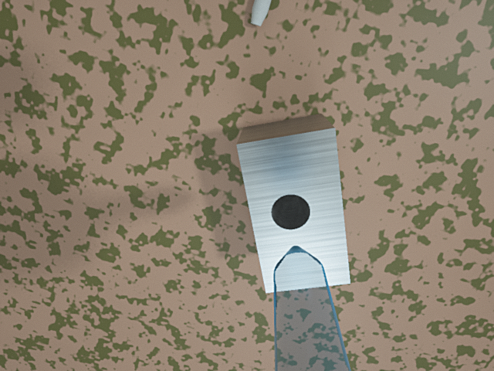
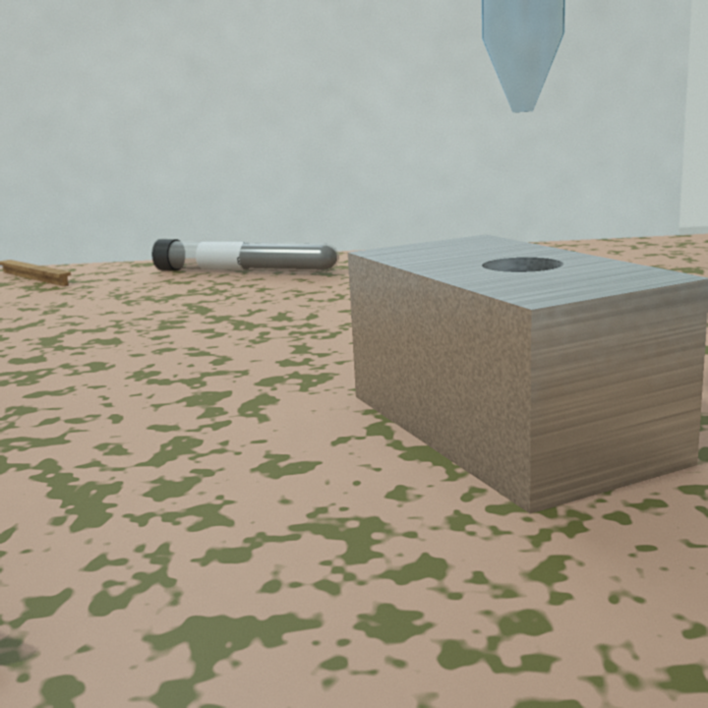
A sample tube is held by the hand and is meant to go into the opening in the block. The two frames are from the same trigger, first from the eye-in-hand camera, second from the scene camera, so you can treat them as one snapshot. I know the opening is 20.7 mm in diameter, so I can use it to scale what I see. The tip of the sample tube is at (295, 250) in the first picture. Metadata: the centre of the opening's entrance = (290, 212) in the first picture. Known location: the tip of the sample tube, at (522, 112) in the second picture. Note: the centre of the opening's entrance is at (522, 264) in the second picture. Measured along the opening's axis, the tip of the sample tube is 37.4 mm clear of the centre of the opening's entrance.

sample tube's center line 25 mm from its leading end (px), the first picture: (300, 287)
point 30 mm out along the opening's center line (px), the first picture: (294, 241)
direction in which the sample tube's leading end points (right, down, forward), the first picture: [0.06, -0.35, 0.93]
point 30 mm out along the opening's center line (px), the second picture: (522, 143)
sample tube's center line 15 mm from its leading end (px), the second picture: (522, 46)
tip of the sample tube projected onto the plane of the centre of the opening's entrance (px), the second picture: (522, 264)
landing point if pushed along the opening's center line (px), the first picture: (290, 212)
